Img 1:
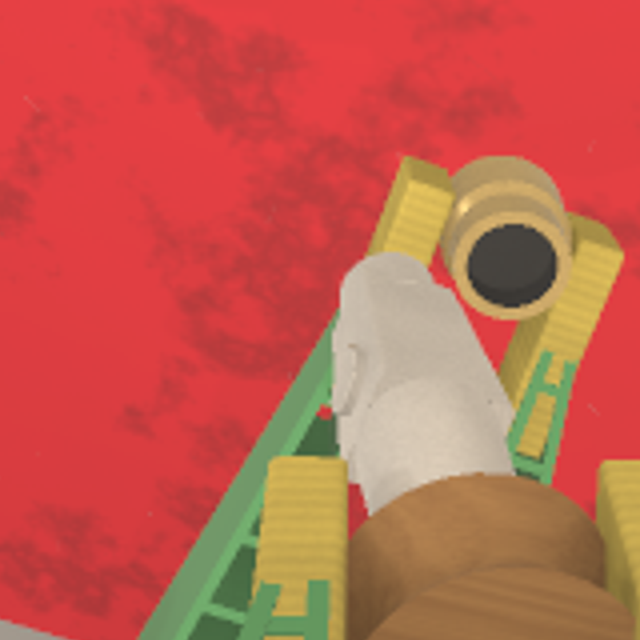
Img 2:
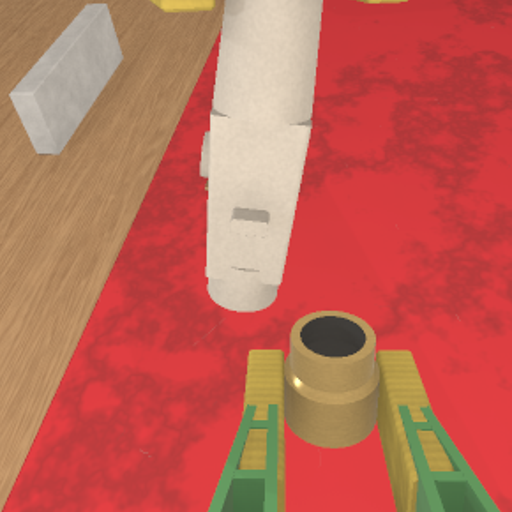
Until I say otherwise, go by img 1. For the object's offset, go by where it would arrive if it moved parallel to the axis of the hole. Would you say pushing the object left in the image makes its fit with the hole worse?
Yes
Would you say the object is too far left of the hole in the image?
Yes
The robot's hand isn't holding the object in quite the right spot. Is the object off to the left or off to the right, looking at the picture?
It's off to the left.
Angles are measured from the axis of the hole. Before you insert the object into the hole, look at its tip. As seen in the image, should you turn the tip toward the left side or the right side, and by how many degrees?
The right side, 6 degrees
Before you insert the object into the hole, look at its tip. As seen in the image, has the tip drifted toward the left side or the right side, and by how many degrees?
The left side, 6 degrees
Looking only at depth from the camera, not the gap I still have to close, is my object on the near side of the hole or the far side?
It's on the near side.
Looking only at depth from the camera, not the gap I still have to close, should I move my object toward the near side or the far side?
Toward the far side.
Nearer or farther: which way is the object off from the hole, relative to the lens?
Nearer
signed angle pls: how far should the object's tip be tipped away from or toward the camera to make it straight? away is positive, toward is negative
+2°
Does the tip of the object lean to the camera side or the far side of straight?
It leans to the camera side, by 2°.
